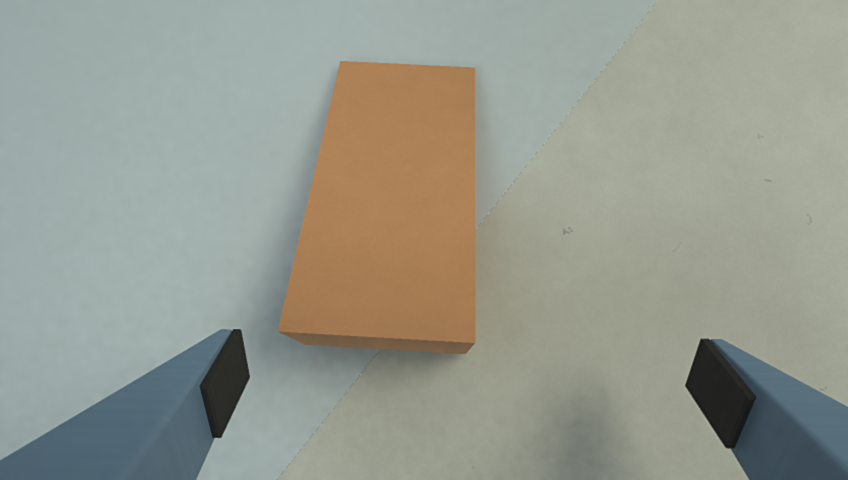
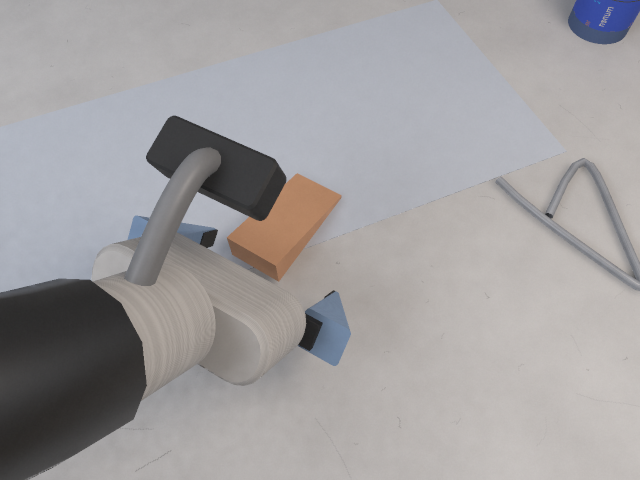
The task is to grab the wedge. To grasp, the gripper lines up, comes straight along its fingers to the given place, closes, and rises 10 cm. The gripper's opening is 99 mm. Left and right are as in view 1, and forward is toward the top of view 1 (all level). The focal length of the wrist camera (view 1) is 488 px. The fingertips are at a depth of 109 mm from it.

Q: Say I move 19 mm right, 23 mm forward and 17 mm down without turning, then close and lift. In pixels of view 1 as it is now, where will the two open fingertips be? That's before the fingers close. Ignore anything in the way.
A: (350, 272) and (714, 279)

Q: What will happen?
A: A finger hits the wedge on the way in.

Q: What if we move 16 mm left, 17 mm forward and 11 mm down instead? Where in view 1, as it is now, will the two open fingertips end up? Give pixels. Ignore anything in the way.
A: (207, 288) and (595, 295)

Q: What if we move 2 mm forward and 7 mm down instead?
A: (257, 345) and (674, 354)
